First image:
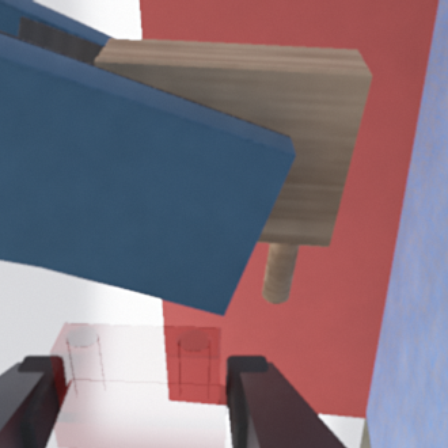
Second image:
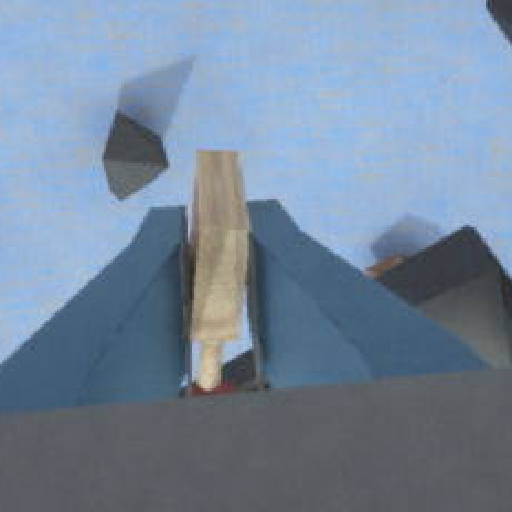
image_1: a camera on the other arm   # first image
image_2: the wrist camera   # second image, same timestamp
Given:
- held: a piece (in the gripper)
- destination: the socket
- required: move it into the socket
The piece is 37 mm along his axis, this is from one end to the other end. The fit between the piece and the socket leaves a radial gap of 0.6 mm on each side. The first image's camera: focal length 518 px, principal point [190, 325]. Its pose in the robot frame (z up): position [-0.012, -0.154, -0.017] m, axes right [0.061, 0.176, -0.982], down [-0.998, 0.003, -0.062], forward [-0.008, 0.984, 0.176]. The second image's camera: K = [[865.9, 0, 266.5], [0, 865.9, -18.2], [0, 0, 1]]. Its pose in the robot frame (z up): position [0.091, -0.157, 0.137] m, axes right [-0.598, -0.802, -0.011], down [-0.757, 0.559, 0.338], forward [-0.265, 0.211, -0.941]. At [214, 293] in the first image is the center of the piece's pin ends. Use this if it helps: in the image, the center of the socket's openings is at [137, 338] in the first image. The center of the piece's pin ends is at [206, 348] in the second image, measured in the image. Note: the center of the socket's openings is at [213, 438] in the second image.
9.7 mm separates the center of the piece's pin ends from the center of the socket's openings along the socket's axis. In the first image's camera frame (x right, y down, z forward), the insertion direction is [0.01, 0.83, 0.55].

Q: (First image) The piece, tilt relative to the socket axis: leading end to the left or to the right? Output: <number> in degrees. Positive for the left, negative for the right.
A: +2

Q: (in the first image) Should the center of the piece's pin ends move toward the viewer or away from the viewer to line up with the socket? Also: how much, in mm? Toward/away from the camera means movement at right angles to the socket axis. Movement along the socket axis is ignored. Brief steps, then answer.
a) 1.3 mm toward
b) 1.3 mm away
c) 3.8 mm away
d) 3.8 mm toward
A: The first image: leading end at [214, 293], socket at [137, 338]
The second image: leading end at [206, 348], socket at [213, 438]
Let g be the gap along the axis, d the offset away from the first image's camera, and s the offset to the right in the first image
s ≈ 13.6 mm
In the first image it looks 6.5 mm out along the axis: 0.82 g + 0.57 d - 0.05 s = 6.5
In the second image it looks 0.3 mm across the axis (right is positive): -1.0 d - 0.07 s = 0.3
Solving: g = 9.6 mm, d = -1.3 mm
Final answer: b

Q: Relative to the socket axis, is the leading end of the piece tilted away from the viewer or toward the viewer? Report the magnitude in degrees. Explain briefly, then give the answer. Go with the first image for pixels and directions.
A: If it were straight, the piece would be seen about 60° from end-on
It's seen about 51° from end-on
Its tail end leans 60 - 51 = 9° toward the viewer, so its leading end points away from the viewer
Final answer: 9° away
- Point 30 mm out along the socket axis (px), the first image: [124, 173]
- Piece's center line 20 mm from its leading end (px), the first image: [222, 185]
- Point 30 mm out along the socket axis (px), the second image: [201, 309]
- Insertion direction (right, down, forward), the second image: [0.06, 0.95, 0.30]
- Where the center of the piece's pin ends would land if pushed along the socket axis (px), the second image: [210, 386]
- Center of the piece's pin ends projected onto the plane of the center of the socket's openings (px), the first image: [213, 340]

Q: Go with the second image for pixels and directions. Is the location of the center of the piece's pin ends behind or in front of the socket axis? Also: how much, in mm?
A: 13.7 mm behind

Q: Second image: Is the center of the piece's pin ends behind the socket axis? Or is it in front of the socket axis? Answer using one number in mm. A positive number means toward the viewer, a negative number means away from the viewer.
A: -13.7
